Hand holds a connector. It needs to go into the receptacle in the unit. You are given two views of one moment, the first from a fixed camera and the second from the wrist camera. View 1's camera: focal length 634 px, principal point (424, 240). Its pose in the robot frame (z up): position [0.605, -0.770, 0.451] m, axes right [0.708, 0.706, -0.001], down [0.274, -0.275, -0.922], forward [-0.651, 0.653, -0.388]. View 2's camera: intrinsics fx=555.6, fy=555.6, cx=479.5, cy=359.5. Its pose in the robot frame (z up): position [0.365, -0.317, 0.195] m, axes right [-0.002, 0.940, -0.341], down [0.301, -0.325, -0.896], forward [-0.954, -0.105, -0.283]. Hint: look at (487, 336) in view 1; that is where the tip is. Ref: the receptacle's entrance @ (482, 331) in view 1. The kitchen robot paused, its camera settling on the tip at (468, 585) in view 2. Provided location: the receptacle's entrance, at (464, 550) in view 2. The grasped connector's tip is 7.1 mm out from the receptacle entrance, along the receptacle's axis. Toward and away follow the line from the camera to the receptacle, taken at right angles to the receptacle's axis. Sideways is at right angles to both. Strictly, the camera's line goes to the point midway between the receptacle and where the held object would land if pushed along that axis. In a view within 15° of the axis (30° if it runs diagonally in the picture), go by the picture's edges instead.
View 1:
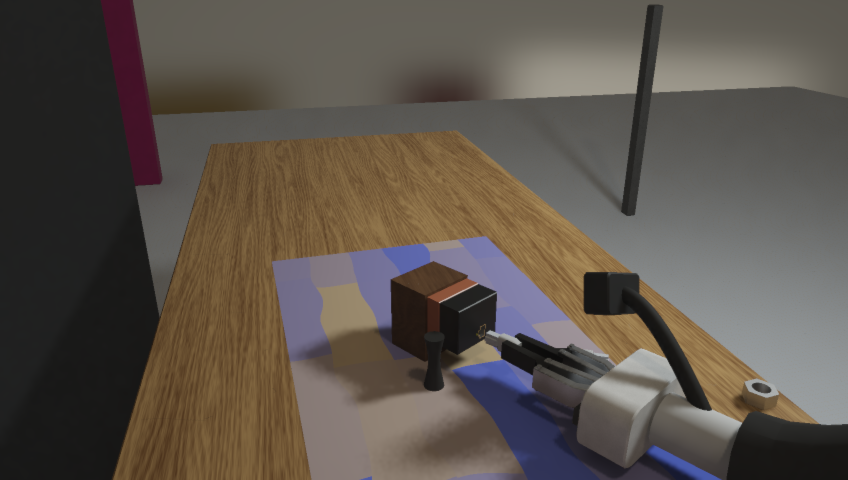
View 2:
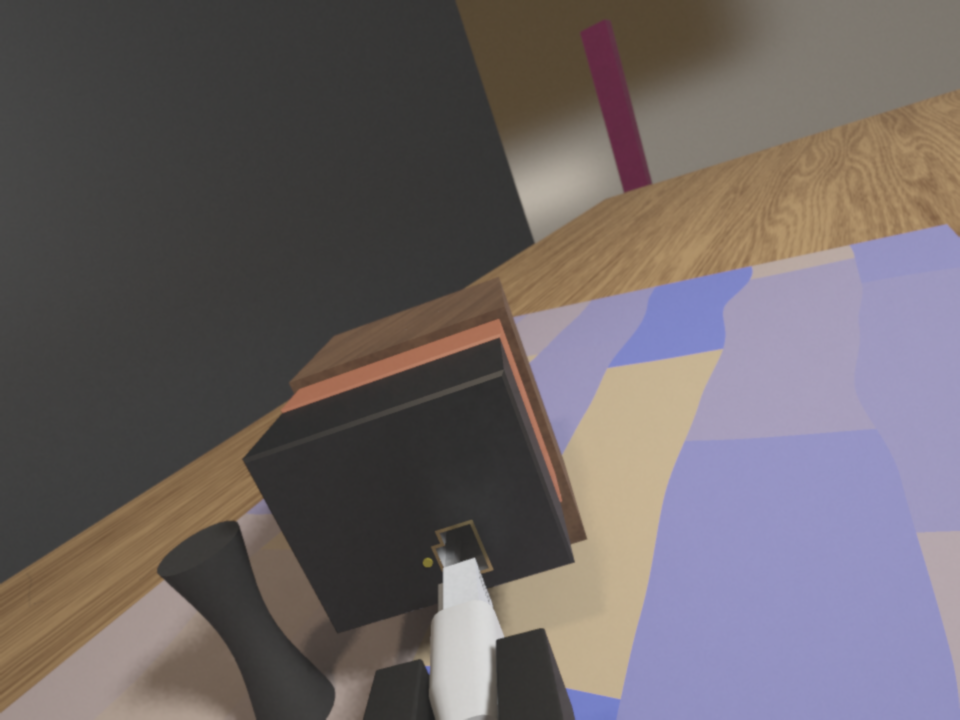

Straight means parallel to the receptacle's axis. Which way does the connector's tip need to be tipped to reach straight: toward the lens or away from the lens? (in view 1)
Away from the lens, by 3°.

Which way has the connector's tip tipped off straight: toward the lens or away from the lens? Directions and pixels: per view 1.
Toward the lens, by 3°.

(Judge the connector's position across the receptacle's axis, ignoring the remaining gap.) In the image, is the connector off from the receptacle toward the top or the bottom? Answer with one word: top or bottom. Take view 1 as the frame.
bottom

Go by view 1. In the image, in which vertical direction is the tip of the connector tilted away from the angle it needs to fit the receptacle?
Down

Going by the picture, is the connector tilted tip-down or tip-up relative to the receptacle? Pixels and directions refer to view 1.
tip-down

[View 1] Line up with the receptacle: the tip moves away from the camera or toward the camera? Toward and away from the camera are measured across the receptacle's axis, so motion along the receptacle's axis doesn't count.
toward

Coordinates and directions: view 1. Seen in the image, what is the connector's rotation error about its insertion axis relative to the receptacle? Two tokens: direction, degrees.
clockwise 2

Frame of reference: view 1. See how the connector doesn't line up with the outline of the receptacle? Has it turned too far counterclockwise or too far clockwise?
clockwise

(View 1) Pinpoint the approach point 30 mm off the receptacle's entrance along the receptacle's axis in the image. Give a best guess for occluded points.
(506, 342)

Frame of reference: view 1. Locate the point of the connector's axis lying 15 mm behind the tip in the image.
(500, 341)

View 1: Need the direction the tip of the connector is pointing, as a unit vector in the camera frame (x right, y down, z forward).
[-0.76, -0.24, 0.61]

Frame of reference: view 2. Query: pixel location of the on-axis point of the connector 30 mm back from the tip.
(476, 713)

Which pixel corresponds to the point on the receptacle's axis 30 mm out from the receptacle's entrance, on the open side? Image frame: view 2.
(459, 666)

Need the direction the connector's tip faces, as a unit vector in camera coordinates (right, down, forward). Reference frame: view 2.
[-0.06, -0.26, 0.96]

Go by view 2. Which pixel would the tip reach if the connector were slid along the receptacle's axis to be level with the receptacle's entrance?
(468, 562)

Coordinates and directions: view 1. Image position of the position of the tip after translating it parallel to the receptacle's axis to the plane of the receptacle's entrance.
(482, 334)

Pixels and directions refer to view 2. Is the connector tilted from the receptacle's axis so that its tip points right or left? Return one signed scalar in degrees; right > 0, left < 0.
-4
